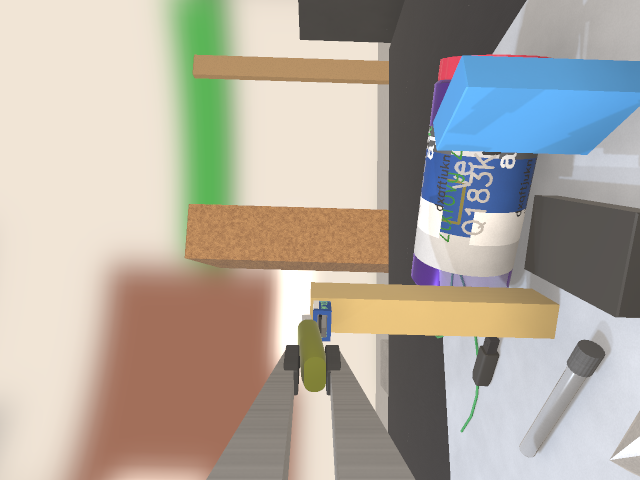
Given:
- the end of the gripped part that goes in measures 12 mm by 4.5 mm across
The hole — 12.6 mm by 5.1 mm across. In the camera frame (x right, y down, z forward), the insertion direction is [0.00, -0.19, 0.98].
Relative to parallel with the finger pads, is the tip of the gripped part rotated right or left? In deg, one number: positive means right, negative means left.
-5
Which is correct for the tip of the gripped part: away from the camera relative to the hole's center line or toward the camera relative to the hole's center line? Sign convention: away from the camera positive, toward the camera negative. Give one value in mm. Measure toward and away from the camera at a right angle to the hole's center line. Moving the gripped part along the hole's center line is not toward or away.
-3
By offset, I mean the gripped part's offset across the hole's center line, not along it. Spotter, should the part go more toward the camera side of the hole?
No
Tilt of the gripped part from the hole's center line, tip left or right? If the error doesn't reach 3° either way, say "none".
Left
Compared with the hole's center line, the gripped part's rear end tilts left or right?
Right
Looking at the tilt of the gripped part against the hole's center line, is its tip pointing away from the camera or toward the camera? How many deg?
Away, 1°
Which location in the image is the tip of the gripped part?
(306, 325)
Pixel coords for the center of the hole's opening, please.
(321, 326)
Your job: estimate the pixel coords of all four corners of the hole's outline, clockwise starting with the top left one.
(317, 314), (327, 314), (326, 337), (316, 337)
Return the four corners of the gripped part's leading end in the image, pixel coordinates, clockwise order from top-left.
(301, 314), (310, 314), (310, 336), (301, 337)
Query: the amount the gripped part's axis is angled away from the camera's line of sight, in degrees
23°
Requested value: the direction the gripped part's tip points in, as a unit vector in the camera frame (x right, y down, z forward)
[-0.09, -0.17, 0.98]
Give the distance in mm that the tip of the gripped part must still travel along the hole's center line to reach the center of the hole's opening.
7 mm
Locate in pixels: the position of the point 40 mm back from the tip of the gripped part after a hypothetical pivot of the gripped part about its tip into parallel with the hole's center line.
(304, 366)
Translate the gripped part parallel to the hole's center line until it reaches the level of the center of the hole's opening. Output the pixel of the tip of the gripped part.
(306, 320)
